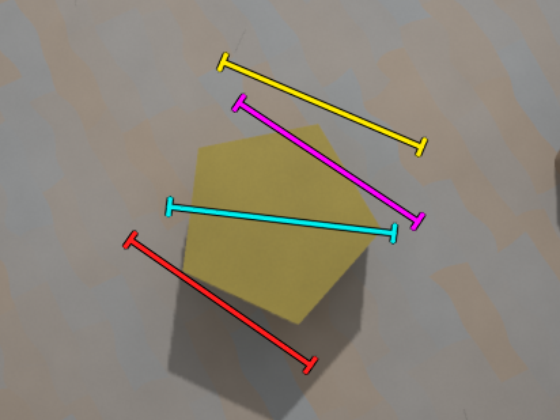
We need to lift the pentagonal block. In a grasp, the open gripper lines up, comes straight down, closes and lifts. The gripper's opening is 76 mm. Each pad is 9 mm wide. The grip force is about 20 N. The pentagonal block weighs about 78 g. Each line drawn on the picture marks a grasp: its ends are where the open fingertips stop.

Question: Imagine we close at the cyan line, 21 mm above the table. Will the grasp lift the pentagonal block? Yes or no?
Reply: Yes
